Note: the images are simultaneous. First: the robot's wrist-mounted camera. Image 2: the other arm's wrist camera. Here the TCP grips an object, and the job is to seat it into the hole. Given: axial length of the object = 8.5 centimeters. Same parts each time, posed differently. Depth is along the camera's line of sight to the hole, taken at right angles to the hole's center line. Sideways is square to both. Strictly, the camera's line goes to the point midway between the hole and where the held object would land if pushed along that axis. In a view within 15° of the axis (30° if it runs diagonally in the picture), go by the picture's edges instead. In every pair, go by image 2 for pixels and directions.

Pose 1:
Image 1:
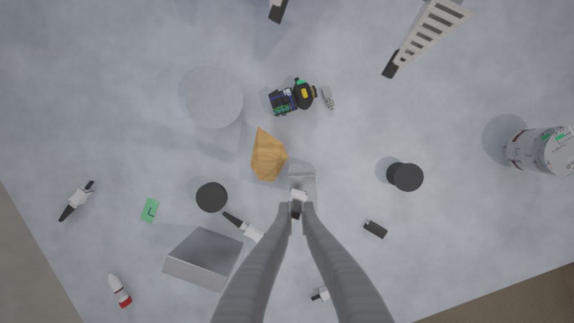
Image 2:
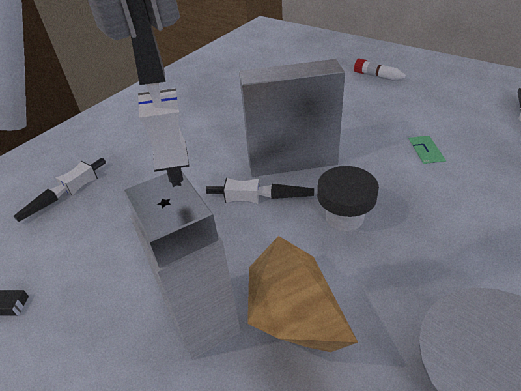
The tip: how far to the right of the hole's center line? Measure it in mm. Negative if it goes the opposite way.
7
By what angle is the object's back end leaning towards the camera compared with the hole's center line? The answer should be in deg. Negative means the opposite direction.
7
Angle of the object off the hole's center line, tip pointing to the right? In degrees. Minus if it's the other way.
-1
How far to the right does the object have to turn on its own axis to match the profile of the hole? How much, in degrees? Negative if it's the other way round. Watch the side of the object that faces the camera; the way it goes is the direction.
18
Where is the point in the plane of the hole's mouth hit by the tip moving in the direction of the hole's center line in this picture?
(180, 196)
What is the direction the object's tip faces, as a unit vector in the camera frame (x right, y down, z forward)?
[0.00, 0.66, 0.75]
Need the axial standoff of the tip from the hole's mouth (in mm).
8 mm

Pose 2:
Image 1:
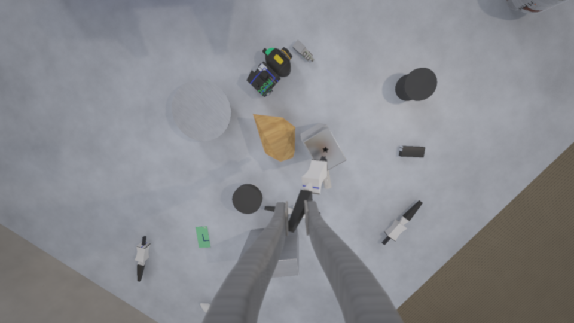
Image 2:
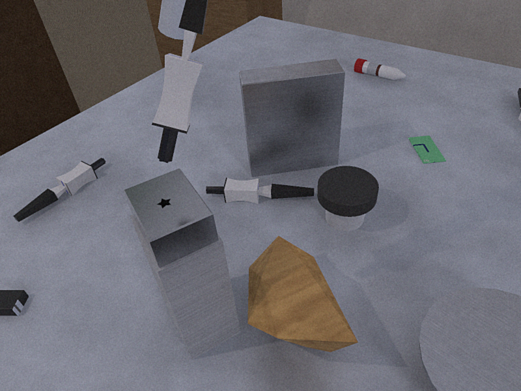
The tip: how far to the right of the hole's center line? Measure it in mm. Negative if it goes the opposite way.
5
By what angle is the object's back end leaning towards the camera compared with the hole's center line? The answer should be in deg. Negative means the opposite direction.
-14
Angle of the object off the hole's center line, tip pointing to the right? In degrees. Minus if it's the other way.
-26
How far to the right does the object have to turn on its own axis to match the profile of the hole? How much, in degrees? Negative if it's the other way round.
28
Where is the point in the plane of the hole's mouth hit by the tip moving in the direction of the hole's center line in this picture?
(174, 195)
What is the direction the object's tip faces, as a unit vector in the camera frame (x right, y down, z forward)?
[-0.28, 0.90, 0.34]
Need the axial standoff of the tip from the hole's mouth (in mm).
20 mm

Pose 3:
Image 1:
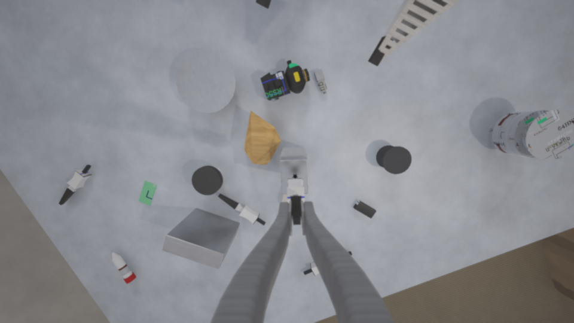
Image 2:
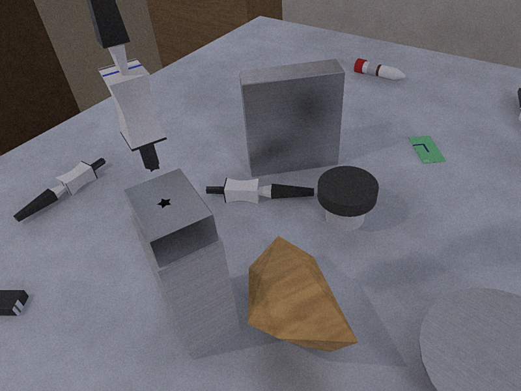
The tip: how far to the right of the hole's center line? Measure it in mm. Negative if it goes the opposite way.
0
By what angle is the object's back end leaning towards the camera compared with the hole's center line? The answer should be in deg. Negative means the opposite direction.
0
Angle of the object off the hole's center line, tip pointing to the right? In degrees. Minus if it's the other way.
0
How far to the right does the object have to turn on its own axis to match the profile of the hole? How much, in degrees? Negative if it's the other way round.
0
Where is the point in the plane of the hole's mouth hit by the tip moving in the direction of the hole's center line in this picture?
(164, 202)
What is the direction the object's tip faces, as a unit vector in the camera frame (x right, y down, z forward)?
[0.06, 0.73, 0.68]
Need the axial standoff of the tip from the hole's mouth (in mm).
20 mm

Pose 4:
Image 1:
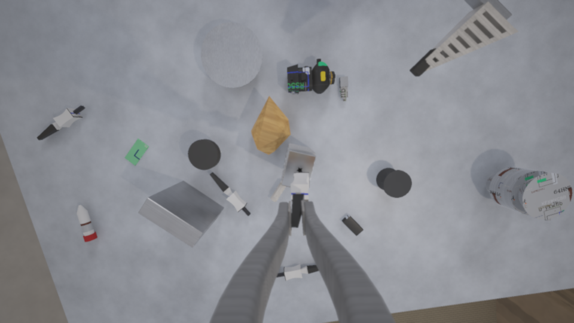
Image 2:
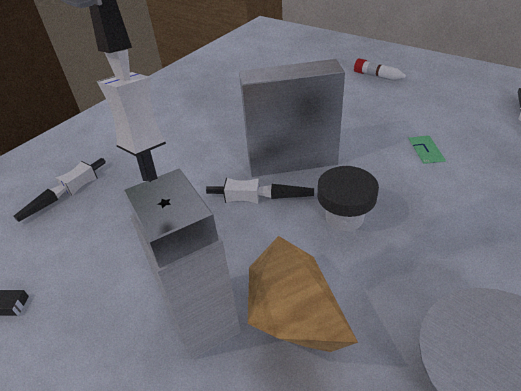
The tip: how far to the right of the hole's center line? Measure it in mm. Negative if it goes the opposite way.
-2
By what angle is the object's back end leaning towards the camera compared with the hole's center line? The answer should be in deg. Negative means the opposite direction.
-11
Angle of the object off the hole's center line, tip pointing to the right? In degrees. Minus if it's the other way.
-2
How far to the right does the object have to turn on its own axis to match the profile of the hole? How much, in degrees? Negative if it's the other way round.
-15
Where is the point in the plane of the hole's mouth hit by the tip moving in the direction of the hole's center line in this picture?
(159, 204)
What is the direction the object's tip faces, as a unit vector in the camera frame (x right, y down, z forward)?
[0.09, 0.84, 0.53]
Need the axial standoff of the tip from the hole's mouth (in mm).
15 mm

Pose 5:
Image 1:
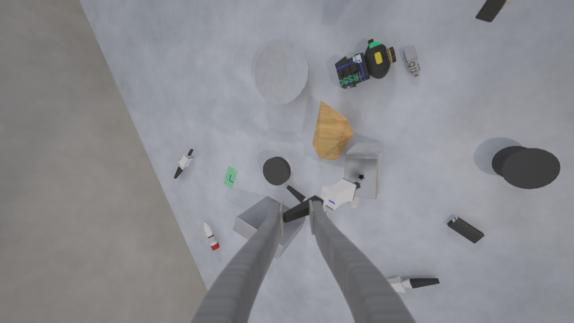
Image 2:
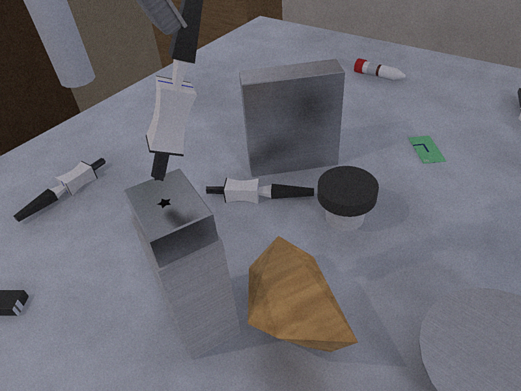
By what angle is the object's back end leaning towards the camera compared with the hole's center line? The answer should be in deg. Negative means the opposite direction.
-5
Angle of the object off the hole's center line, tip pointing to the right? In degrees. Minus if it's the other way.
-24
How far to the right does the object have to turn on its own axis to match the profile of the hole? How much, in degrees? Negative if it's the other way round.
13
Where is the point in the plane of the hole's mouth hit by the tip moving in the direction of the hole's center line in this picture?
(163, 196)
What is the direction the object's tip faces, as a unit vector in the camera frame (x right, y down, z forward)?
[-0.29, 0.83, 0.47]
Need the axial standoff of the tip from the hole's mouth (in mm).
11 mm

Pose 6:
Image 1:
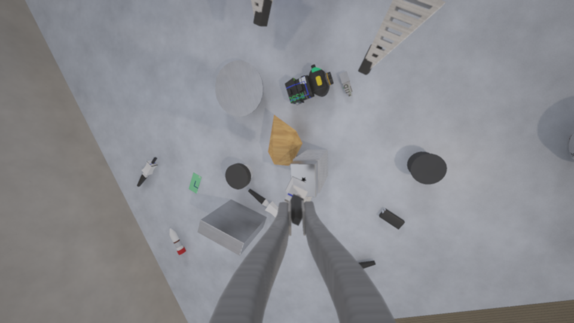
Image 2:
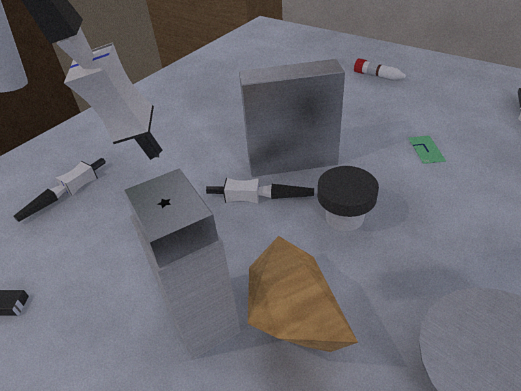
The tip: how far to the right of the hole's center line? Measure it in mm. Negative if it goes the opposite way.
2
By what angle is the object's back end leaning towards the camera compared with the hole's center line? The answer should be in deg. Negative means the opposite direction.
3
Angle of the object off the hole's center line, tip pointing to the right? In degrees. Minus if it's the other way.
15
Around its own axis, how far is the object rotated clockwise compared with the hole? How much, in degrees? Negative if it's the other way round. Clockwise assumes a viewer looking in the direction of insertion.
28
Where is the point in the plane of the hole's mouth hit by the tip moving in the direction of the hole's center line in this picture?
(172, 210)
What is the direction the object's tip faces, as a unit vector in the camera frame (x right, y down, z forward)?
[0.29, 0.59, 0.75]
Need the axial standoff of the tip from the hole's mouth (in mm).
30 mm
